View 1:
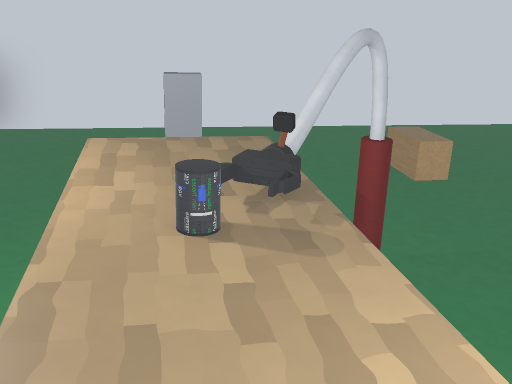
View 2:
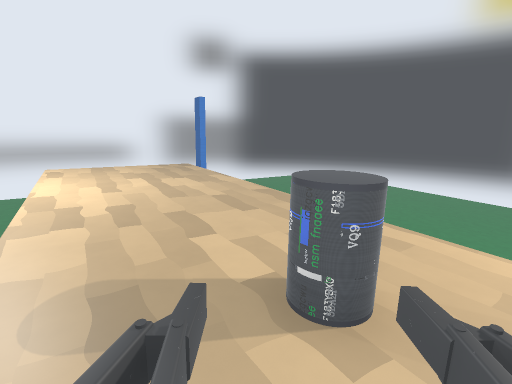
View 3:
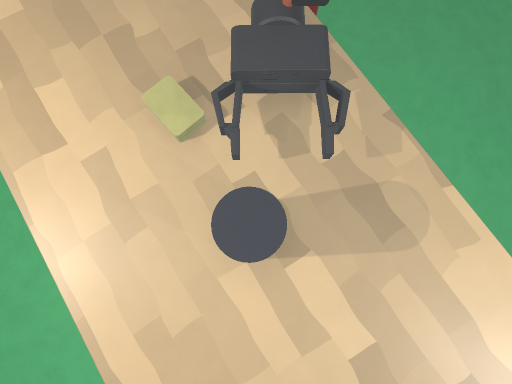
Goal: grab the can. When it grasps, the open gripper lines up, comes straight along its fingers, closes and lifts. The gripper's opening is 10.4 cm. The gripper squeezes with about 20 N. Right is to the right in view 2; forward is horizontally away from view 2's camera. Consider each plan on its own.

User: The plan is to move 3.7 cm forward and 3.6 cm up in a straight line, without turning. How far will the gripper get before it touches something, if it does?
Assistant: All the way

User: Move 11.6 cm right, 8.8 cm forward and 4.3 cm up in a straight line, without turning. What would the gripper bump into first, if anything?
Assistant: The can

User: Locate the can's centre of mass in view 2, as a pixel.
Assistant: (332, 240)

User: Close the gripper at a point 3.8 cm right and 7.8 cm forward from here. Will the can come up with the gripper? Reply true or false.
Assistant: true

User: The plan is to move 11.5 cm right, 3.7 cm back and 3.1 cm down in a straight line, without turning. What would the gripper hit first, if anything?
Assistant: The bar of soap
